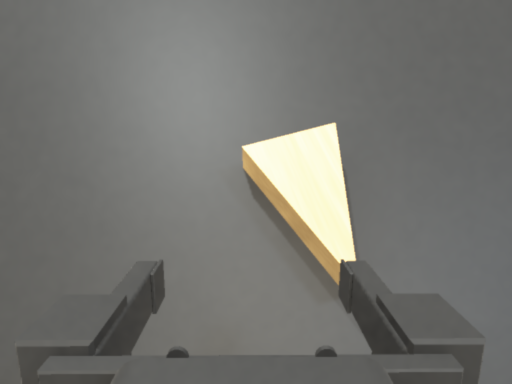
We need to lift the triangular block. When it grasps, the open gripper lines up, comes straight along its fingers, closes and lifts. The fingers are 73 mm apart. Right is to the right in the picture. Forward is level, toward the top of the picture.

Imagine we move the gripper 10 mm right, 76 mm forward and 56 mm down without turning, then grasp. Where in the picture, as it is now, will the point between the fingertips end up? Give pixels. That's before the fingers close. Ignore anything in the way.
[267, 185]

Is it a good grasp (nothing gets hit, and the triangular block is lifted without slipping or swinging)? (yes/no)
no

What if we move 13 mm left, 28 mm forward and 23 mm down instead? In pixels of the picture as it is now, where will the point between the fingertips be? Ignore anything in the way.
[226, 234]

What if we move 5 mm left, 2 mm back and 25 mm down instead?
[241, 295]
